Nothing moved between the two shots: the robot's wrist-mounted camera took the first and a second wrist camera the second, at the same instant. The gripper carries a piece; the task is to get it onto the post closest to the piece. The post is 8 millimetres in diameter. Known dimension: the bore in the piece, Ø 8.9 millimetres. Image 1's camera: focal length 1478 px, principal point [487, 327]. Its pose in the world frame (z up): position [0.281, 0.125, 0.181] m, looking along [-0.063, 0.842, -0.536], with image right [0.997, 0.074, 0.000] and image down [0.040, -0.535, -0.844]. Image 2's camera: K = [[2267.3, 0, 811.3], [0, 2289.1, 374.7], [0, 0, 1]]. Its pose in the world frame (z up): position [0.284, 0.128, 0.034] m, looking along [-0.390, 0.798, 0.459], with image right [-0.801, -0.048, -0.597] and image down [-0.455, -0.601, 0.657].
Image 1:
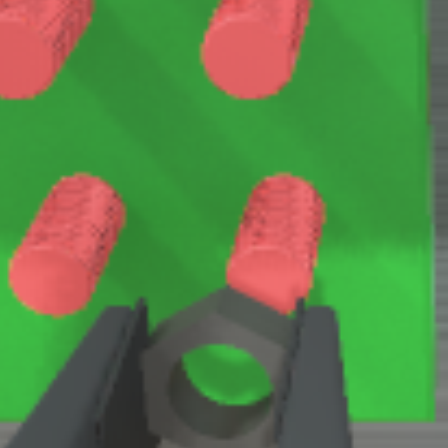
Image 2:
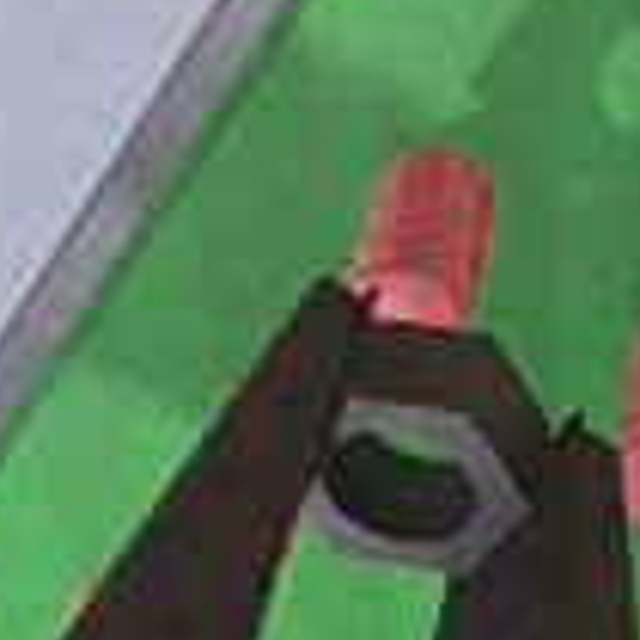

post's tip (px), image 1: [267, 282]
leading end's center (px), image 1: [233, 360]
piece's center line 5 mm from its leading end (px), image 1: [223, 383]
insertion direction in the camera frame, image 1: [0.00, -0.54, 0.84]
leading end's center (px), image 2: [428, 403]
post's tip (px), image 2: [402, 322]
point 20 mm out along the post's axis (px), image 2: [342, 527]
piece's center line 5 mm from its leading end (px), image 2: [407, 464]
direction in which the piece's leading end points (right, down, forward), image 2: [0.11, -0.67, 0.73]
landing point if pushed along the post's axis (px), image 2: [452, 312]
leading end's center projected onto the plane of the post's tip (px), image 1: [248, 304]

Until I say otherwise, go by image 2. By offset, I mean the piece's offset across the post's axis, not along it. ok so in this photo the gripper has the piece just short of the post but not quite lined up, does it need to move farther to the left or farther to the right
farther to the left

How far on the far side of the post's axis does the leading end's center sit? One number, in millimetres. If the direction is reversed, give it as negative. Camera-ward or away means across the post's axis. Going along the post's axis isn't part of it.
-1.7

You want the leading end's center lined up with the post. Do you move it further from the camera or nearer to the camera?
further

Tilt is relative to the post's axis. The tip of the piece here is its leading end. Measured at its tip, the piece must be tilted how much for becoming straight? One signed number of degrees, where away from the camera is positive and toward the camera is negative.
+9°

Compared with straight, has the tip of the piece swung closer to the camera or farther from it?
closer

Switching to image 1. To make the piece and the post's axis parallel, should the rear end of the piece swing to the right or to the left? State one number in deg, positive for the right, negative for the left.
+3

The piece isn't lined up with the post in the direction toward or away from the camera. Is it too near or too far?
Too far

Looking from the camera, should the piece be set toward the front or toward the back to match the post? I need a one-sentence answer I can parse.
It should be set toward the front.
